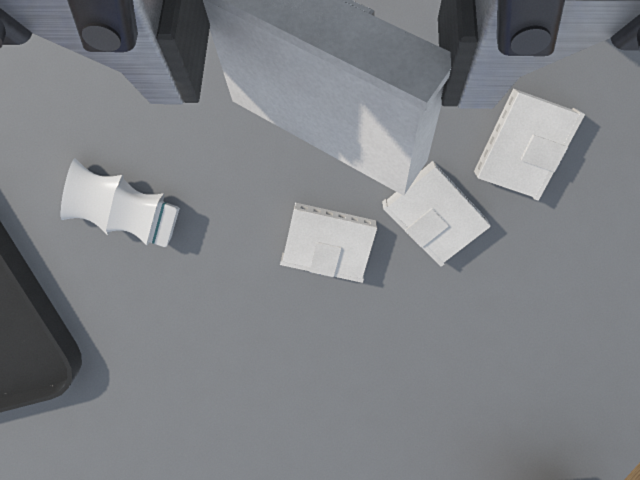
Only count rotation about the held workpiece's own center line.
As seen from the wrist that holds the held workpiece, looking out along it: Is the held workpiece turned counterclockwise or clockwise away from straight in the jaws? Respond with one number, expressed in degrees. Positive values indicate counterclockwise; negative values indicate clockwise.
-31
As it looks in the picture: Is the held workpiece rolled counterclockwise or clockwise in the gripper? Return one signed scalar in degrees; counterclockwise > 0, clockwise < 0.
-31
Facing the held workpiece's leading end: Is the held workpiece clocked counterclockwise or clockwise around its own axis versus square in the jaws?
Counterclockwise
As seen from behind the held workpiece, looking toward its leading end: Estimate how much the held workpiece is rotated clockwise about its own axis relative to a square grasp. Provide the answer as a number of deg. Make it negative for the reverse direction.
31
